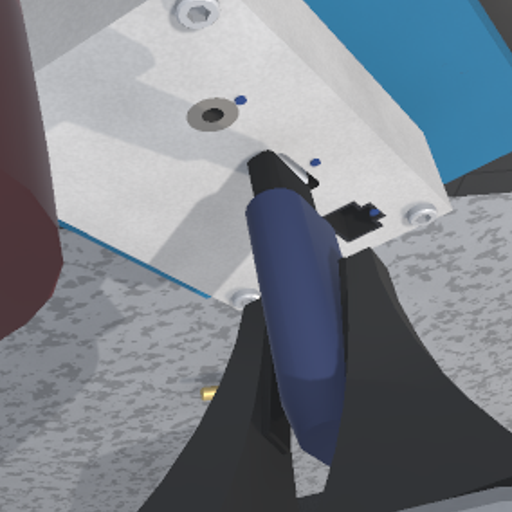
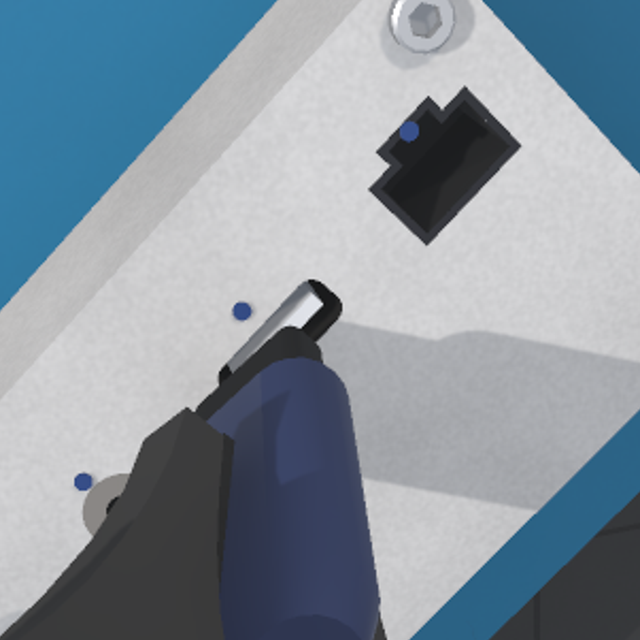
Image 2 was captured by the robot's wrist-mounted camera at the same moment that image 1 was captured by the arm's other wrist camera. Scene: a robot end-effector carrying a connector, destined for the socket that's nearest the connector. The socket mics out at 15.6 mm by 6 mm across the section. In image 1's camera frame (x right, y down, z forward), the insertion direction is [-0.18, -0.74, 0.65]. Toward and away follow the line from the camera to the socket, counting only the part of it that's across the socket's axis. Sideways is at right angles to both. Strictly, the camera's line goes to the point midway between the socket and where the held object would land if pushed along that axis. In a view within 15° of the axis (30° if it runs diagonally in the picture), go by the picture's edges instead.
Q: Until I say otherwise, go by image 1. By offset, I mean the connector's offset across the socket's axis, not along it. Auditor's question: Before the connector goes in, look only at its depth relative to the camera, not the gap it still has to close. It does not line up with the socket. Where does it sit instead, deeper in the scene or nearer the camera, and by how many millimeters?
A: Nearer the camera, 4.0 mm
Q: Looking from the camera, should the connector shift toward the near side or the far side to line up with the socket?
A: Far side
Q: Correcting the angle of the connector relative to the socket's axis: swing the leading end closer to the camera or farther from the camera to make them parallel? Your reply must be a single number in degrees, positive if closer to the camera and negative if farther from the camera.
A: 11
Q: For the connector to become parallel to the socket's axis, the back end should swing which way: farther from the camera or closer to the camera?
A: farther
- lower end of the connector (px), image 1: [279, 176]
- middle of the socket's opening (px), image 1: [289, 175]
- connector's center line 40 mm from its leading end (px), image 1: [325, 363]
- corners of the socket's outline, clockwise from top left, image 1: [254, 165], [281, 150], [322, 184], [297, 197]
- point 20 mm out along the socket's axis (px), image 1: [311, 267]
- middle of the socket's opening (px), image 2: [280, 343]
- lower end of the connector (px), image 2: [257, 383]
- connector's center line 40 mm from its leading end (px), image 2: [266, 596]
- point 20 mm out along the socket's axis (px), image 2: [325, 420]
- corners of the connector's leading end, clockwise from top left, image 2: [188, 413], [290, 318], [328, 353], [226, 446]
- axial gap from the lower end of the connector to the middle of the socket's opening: 2.5 mm
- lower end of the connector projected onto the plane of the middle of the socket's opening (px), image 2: [253, 374]
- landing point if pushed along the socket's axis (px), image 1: [276, 165]
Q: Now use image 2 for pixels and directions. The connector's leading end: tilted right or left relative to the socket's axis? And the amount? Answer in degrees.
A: right, 11°
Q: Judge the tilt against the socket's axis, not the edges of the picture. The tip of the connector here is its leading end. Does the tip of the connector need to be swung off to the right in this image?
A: No.
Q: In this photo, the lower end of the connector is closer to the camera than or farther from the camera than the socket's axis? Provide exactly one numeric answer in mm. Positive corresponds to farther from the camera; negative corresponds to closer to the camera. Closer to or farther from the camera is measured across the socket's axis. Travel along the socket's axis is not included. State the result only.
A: 1.6
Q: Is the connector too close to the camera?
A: No.
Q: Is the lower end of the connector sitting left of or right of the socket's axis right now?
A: left
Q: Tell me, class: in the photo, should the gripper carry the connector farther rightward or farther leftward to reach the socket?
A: It should carry it farther rightward.
